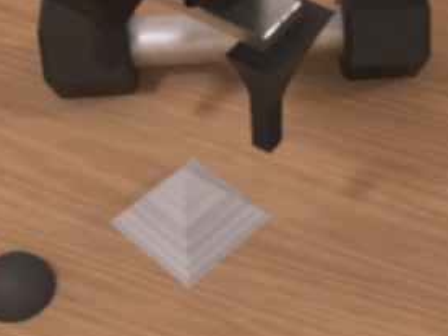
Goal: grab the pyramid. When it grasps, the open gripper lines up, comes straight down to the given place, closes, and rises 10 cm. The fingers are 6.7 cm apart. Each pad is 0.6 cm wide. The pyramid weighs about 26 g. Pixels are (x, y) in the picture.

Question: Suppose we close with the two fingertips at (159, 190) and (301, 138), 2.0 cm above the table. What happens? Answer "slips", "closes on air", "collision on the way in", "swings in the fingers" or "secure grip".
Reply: collision on the way in
